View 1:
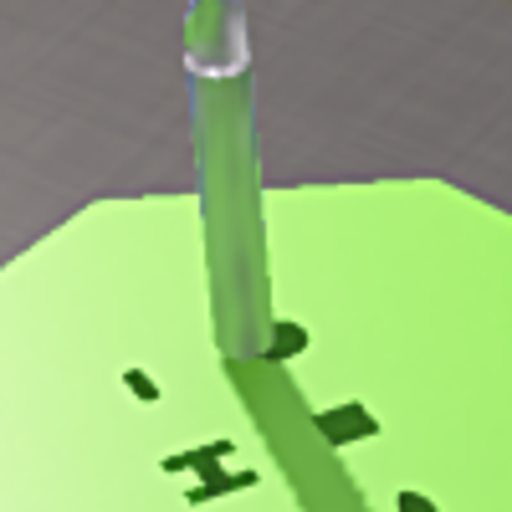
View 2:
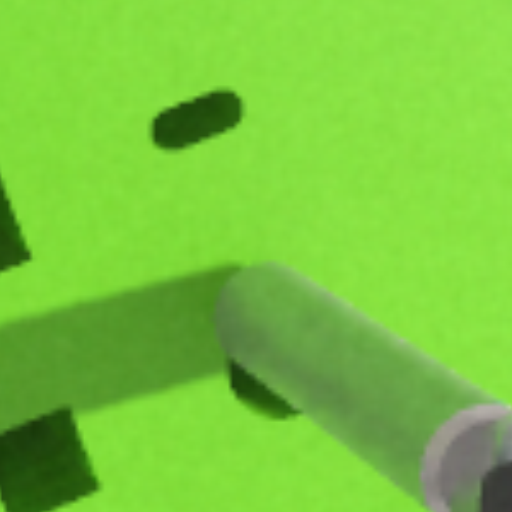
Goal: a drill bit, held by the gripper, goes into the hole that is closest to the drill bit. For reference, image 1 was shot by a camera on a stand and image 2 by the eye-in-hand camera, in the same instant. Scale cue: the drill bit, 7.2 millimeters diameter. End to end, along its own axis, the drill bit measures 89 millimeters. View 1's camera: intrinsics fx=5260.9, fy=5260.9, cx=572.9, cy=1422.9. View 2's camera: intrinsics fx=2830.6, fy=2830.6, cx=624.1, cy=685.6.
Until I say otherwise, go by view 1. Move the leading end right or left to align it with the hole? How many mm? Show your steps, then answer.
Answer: Leading end at (244, 344), hole at (275, 339)
Gap along the axis ≈ 1.1 mm
Pushed straight in, it lands at (245, 352)
Its miss has a component of 31.2 px left
Scale that way ≈ 8.67 px/mm
Offset = 31.2 / 8.67 = 3.6 mm
Answer: 3.6 mm right

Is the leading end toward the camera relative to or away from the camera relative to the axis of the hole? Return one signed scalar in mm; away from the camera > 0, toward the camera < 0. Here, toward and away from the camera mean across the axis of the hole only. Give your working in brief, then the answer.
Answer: View 1: leading end at (244, 344), hole at (275, 339)
View 2: leading end at (263, 314), hole at (282, 364)
Let g be the gap along the axis, d the offset away from view 1's camera, and s the offset to the right in view 1
s ≈ -3.6 mm
In view 1 it looks -0.4 mm out along the axis: 0.79 g + 0.62 d = -0.4
In view 2 it looks -1.7 mm across the axis (down is positive): -0.59 d + 0.81 s = -1.7
Solving: g = 1.1 mm, d = -2.1 mm
Answer: -2.1

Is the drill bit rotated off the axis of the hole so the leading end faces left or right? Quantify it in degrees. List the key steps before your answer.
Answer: Leading end at (244, 344)
30 mm back along its center line: (224, 128)
If it were straight, that would be at (234, 126)
The difference has a component of 10.5 px left
At about 9.04 px/mm, that's 10.5 / 9.04 = 1.2 mm
Its tail end leans asin(1.2 / 30) = 2° that way, so its leading end points right
Answer: 2 deg right
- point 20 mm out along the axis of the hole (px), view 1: (270, 197)
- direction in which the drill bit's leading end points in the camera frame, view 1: [0.03, 0.64, 0.77]
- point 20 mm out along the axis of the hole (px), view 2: (384, 452)
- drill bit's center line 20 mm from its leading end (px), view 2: (364, 385)
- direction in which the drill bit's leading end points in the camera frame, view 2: [-0.41, -0.32, 0.85]
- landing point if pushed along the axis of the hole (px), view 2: (258, 309)
